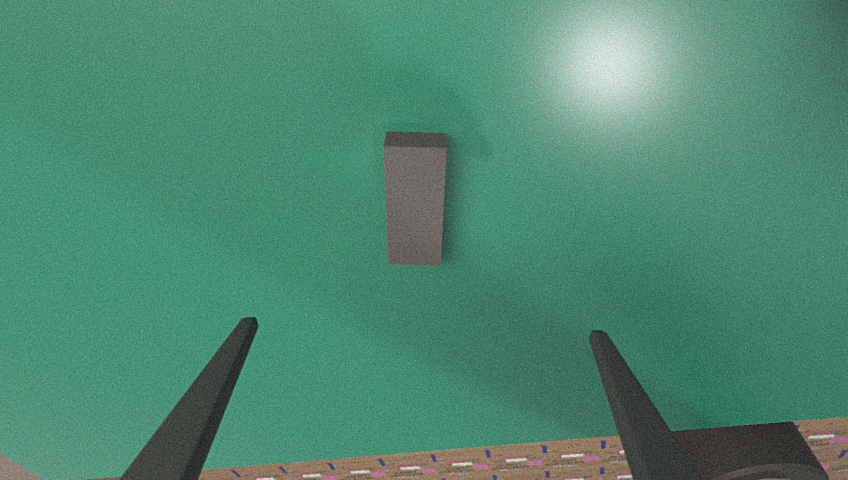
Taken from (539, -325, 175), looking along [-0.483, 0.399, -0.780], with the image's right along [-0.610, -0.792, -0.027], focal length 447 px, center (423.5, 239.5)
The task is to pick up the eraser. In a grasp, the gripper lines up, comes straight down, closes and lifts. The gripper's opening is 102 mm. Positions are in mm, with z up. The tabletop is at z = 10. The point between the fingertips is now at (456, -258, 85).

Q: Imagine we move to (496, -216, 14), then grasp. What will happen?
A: A finger hits the eraser on the way in.

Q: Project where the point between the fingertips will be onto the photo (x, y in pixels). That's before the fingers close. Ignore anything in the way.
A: (290, 185)
